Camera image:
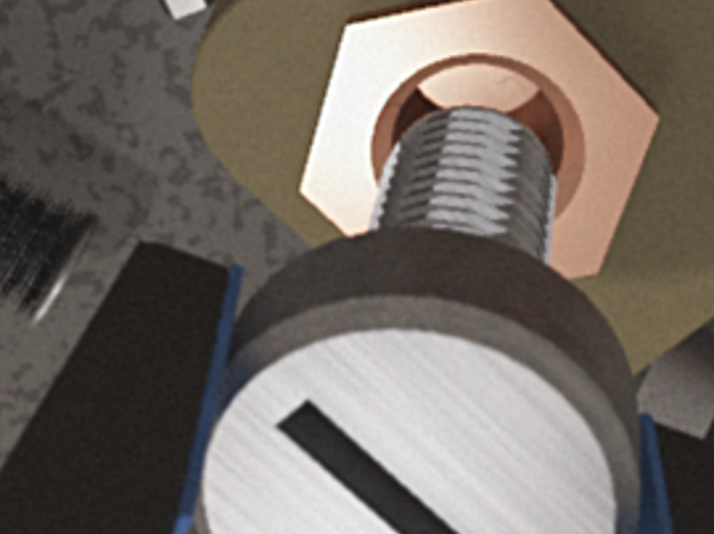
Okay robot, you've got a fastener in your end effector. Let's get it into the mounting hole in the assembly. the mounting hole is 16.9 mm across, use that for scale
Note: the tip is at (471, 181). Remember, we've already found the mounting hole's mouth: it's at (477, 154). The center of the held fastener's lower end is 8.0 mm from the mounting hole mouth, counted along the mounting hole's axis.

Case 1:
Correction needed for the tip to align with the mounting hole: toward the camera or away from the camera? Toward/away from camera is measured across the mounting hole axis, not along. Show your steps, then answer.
Tip at (471, 181), mounting hole at (477, 154)
Gap along the axis ≈ 8.0 mm
Pushed straight in, it lands at (472, 143)
Its miss has a component of 10.8 px toward the camera
Scale that way ≈ 9.48 px/mm
Offset = 10.8 / 9.48 = 1.1 mm
Answer: away
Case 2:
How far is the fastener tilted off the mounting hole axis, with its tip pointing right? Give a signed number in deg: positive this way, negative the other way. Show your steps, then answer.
Tip at (471, 181)
50 mm back along its center line: (410, 496)
If it were straight, that would be at (459, 512)
The difference has a component of 49.7 px left
At about 14.98 px/mm, that's 49.7 / 14.98 = 3.3 mm
Its back end leans asin(3.3 / 50) = 4° that way, so its tip points right
Answer: 4
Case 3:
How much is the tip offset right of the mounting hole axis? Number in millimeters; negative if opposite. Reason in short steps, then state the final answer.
Tip at (471, 181), mounting hole at (477, 154)
Gap along the axis ≈ 8.0 mm
Pushed straight in, it lands at (472, 143)
Its miss has a component of 5.4 px left
Scale that way ≈ 10.41 px/mm
Offset = 5.4 / 10.41 = 0.5 mm
Answer: -0.5
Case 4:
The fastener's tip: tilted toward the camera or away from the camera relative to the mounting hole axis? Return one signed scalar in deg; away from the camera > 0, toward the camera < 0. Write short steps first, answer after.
Tip at (471, 181)
50 mm back along its center line: (410, 496)
If it were straight, that would be at (459, 512)
The difference has a component of 13.7 px toward the camera
At about 12.0 px/mm, that's 13.7 / 12.0 = 1.1 mm
Its back end leans asin(1.1 / 50) = 1° that way, so its tip points away from the camera
Answer: 1
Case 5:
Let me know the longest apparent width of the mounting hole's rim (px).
175 px
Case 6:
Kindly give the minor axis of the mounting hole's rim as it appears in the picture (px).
158 px
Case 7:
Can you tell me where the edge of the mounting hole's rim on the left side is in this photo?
(389, 152)
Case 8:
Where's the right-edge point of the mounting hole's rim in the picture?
(564, 157)
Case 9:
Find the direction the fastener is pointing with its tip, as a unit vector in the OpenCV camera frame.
[0.09, -0.50, 0.86]
